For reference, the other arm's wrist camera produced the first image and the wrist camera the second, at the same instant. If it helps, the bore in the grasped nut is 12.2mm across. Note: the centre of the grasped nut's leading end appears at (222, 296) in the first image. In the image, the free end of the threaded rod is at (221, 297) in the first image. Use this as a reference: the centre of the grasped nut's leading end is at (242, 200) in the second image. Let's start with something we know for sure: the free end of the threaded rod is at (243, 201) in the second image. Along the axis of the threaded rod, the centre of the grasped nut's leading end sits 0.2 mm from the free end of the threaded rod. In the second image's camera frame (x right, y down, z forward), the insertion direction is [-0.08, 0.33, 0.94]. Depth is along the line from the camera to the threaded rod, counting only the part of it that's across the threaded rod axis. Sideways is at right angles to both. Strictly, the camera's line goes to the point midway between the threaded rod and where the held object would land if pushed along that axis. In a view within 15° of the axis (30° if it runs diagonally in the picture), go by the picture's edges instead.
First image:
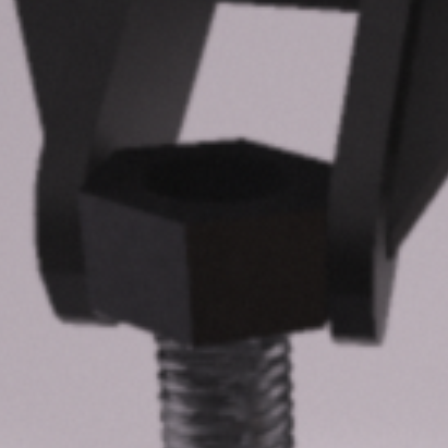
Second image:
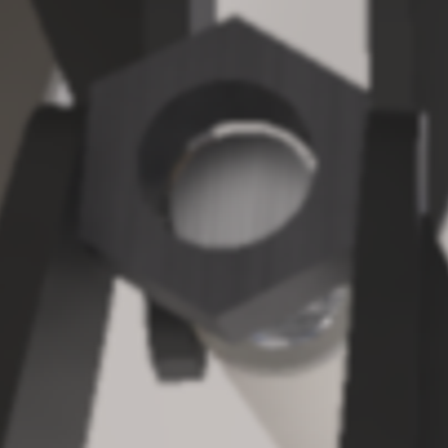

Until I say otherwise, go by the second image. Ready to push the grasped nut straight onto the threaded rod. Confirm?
Yes. It's lined up and straight, so guide it straight on.
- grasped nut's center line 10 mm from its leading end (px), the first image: (216, 179)
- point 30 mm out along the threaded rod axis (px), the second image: (185, 67)
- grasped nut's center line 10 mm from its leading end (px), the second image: (226, 162)
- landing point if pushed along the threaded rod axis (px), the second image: (242, 201)
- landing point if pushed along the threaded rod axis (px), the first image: (222, 298)
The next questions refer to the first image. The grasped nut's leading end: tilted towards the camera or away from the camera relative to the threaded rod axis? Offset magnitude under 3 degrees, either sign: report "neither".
neither
